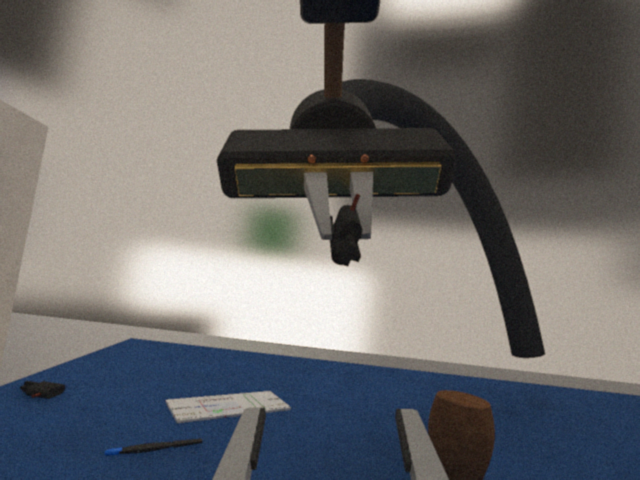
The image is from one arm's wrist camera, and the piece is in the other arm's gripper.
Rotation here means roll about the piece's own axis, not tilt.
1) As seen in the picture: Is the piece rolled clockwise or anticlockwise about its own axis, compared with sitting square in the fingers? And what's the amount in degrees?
Clockwise, 18.7°
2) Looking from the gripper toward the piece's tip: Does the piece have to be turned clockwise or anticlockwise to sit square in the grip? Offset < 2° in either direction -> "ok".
Clockwise
